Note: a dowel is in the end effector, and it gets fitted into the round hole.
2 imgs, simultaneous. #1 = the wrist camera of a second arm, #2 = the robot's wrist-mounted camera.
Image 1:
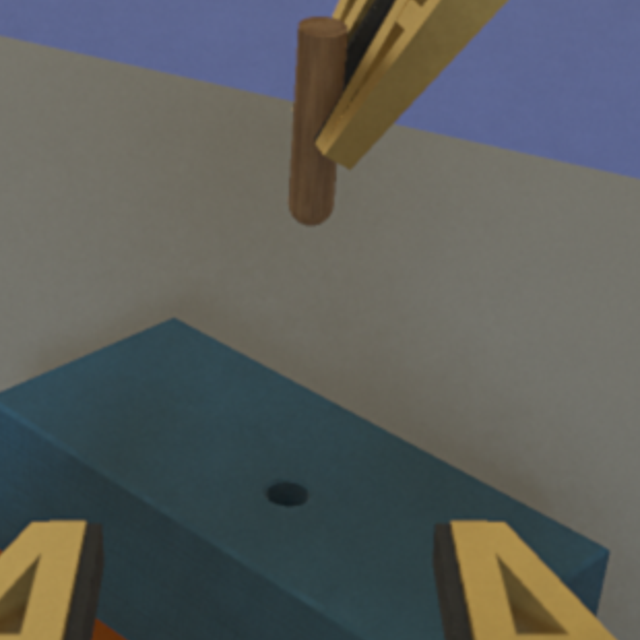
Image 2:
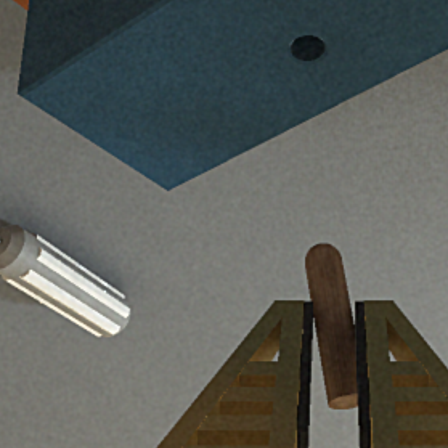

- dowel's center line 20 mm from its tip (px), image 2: (338,346)
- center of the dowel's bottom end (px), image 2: (320,246)
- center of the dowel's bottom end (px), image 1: (309,222)
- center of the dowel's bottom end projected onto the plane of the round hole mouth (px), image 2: (306,47)
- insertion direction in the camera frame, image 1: [-0.05, 0.81, 0.59]
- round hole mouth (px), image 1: (288,491)
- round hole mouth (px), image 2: (307,50)
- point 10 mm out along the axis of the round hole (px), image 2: (310,87)
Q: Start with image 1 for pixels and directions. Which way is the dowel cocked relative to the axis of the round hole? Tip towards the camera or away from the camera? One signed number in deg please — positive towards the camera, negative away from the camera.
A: -5
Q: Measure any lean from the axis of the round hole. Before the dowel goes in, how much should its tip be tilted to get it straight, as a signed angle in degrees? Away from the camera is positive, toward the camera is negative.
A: -5°
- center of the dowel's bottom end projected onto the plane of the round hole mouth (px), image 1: (292,490)
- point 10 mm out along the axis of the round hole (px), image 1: (291,440)
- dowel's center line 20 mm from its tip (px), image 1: (318,96)
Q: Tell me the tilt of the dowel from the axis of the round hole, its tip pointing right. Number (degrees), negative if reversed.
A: 0
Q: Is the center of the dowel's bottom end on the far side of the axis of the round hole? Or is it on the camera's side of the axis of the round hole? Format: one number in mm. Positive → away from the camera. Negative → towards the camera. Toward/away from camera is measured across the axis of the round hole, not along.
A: 1
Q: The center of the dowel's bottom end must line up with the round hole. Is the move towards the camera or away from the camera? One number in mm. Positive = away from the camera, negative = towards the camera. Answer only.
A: -1
